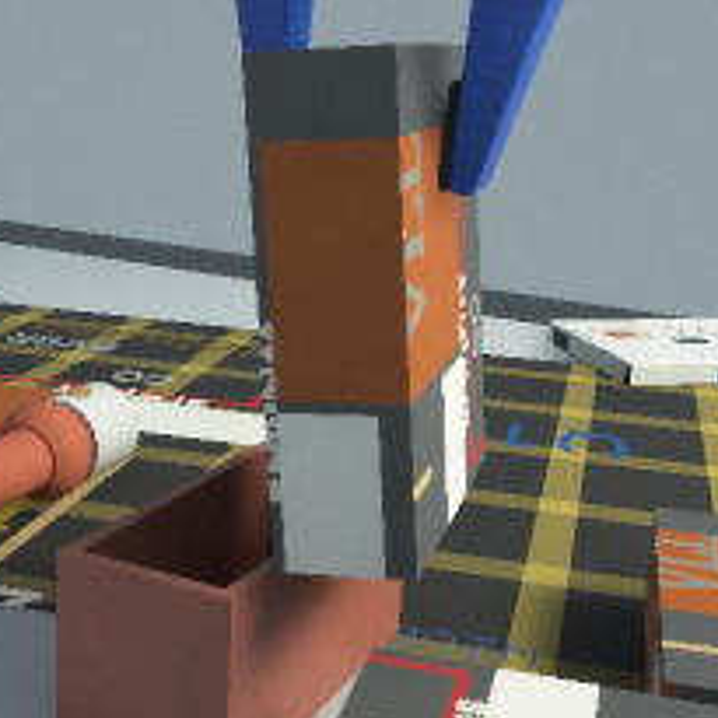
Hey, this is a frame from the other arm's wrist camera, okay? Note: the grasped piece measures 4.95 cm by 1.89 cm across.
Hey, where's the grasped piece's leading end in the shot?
(391, 508)
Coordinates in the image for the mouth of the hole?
(251, 506)
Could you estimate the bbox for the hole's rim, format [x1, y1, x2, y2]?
[80, 445, 391, 589]
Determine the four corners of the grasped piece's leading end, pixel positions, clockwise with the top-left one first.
(372, 453), (485, 457), (417, 581), (274, 571)
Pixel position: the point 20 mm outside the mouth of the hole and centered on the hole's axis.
(256, 378)
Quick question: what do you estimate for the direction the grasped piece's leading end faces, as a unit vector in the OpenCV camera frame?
[0.05, 0.98, 0.19]
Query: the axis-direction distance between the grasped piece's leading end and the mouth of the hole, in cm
0.3 cm
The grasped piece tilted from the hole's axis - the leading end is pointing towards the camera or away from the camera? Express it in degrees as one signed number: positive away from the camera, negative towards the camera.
-1
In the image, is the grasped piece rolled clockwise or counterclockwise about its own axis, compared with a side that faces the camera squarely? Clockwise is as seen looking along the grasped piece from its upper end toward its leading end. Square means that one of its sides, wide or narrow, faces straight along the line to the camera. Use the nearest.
Clockwise
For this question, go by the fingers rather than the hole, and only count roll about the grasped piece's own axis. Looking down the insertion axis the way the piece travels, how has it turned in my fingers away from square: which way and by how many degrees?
Counterclockwise, 9 degrees
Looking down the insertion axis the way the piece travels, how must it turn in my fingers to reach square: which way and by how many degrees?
Clockwise, 9 degrees
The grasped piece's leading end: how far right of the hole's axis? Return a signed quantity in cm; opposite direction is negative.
2.1
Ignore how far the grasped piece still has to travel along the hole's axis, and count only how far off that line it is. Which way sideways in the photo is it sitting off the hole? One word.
right
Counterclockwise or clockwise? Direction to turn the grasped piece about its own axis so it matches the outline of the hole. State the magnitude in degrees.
Clockwise, 9 degrees
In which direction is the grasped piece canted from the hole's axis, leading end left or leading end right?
Right
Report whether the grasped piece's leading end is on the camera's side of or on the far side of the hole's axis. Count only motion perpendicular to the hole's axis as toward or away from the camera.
Camera's side
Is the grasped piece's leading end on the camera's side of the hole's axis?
Yes
